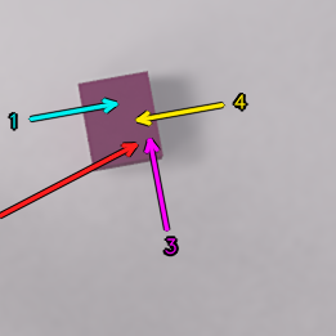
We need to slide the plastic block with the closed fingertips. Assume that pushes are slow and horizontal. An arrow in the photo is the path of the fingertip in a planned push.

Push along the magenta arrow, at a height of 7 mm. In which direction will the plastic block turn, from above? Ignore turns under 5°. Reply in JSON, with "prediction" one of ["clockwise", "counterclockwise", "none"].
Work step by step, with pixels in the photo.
The push goes from (166, 229) to (149, 140).
In the photo, it goes mostly up.
The center of mass is at (120, 121).
The push's line passes right of the center of mass.
Pushing up, right of the center of mass, turns it counterclockwise.
Answer: {"prediction": "counterclockwise"}
